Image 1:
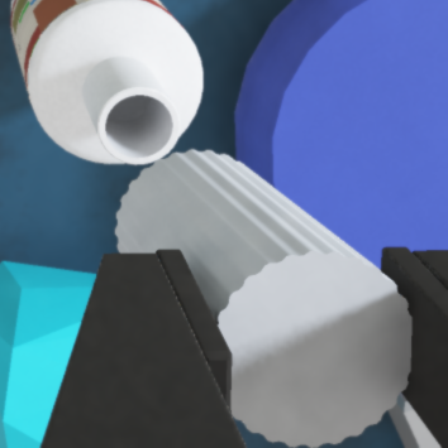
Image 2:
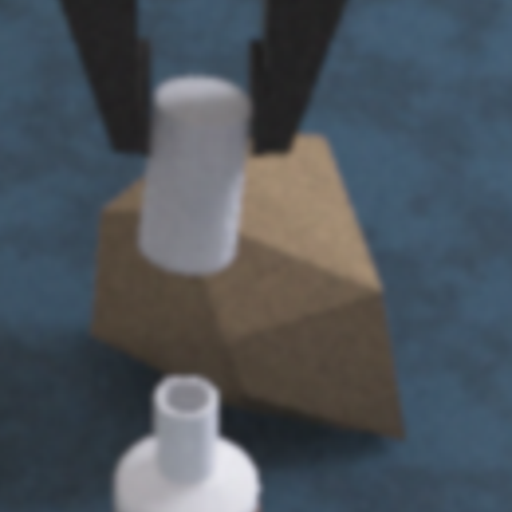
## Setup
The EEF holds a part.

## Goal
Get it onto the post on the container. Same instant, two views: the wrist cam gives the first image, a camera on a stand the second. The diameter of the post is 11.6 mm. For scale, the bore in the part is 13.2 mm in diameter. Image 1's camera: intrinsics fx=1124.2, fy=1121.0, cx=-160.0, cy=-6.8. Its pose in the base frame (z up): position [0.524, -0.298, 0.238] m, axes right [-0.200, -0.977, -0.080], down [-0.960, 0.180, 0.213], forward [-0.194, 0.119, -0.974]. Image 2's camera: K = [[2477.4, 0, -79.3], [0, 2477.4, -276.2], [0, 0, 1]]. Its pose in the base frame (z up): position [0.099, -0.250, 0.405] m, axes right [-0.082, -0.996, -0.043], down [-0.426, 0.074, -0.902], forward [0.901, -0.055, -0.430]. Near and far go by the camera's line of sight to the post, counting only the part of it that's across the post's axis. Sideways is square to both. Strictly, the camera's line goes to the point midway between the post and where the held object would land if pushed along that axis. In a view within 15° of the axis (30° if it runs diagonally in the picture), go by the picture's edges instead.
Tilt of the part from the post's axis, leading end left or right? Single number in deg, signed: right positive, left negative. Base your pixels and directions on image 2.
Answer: -5.7
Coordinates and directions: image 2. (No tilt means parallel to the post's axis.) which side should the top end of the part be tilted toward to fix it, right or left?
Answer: left
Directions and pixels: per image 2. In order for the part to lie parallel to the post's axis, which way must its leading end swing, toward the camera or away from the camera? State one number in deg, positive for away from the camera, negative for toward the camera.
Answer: 4.3
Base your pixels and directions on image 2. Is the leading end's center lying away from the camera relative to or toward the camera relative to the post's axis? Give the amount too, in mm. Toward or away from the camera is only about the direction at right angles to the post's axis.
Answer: away, 0.4 mm
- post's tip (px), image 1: [139, 126]
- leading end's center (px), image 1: [193, 225]
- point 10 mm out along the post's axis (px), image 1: [152, 151]
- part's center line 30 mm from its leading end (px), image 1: [309, 346]
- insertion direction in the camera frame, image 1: [0.08, -0.21, 0.97]
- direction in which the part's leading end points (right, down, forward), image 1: [-0.02, -0.14, 0.99]
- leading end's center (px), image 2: [186, 246]
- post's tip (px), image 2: [186, 396]
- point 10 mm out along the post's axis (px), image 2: [186, 355]
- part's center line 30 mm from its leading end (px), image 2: [203, 105]
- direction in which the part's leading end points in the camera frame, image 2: [-0.06, 0.93, 0.37]
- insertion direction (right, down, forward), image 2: [0.04, 0.90, 0.43]
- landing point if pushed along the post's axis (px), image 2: [185, 395]
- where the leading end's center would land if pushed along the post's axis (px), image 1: [137, 123]
